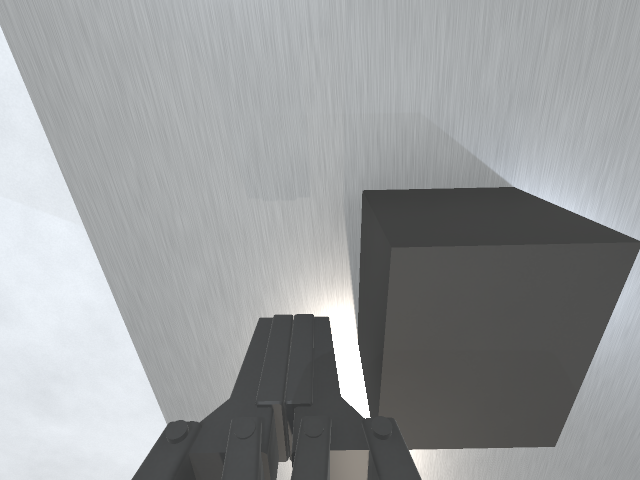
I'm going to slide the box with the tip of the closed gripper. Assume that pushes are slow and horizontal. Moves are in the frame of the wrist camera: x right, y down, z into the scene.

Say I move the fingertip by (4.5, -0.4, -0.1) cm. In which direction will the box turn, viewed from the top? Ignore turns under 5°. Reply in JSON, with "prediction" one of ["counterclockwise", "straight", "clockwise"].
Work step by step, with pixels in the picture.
The push goes from (295, 339) to (421, 330).
In the picture, it goes mostly right.
The center of mass is at (450, 307). Projected to the push's height, it's at (462, 326).
The push's line passes through the center of mass.
Pushing right, through the center of mass, slides it with almost no turn.
Answer: {"prediction": "straight"}

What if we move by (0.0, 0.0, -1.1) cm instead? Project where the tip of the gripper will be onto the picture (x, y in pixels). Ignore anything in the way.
(292, 351)

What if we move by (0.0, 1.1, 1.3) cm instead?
(298, 356)

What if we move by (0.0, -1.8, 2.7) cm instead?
(300, 282)

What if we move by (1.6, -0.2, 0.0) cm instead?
(338, 334)

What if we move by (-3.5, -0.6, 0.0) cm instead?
(200, 322)
